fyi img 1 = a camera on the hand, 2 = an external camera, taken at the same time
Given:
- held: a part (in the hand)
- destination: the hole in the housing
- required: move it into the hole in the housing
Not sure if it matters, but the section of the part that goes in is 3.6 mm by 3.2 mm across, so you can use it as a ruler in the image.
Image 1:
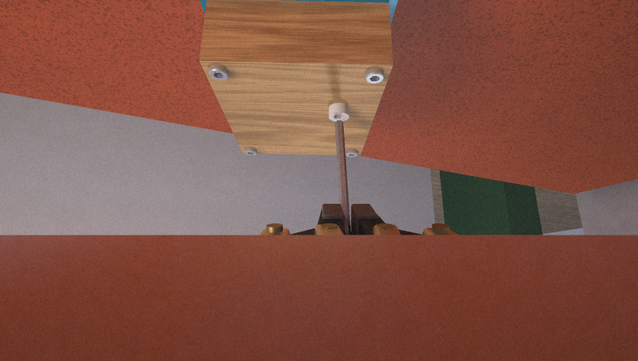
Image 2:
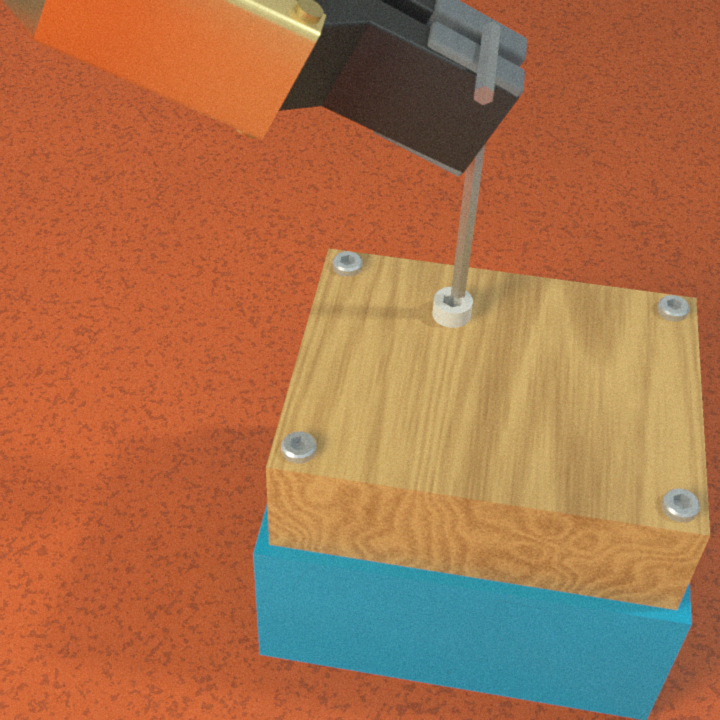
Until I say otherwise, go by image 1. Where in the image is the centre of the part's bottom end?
(339, 121)
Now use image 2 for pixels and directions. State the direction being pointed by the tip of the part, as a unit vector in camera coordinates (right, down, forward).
[-0.04, 0.73, 0.69]
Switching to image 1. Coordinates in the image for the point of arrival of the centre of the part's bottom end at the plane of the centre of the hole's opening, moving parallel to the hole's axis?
(338, 118)
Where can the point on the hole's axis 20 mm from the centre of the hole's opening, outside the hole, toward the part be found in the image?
(339, 161)
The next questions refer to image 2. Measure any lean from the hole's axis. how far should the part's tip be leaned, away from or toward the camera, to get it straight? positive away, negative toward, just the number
+3°
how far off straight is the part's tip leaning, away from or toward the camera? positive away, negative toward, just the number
-3°
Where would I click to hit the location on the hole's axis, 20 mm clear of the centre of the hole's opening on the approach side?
(462, 229)
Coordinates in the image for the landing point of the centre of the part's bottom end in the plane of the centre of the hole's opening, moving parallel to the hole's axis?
(457, 300)
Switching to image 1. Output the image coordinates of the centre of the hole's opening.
(338, 117)
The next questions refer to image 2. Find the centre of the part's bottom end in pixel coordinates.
(457, 294)
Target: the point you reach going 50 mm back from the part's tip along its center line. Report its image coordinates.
(483, 92)
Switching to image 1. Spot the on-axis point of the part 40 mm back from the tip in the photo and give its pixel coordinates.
(344, 214)
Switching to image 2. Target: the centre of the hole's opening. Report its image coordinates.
(453, 299)
